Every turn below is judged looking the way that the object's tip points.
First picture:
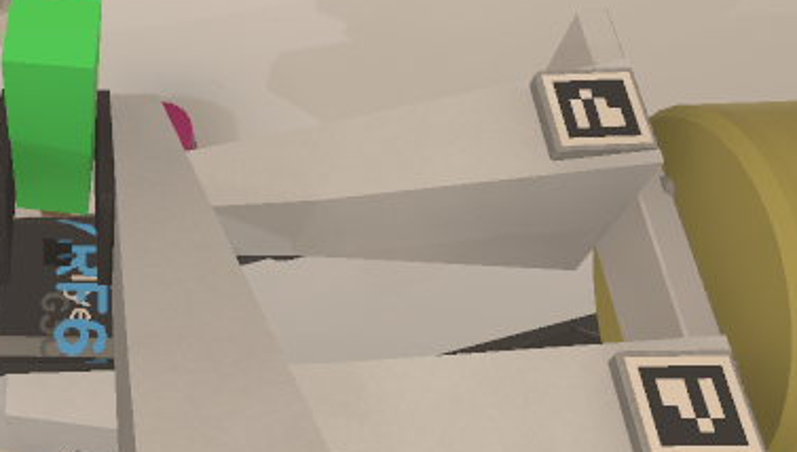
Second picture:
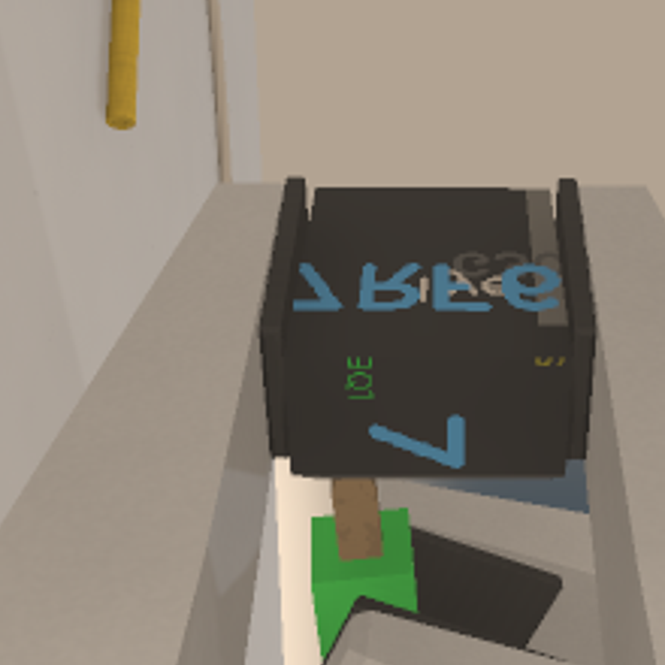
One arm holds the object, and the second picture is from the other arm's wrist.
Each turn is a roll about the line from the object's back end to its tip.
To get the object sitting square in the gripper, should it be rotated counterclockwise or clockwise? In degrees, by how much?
counterclockwise, 6 degrees
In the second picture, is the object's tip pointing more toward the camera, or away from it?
toward
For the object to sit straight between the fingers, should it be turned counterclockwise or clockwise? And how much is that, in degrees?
counterclockwise, 6 degrees
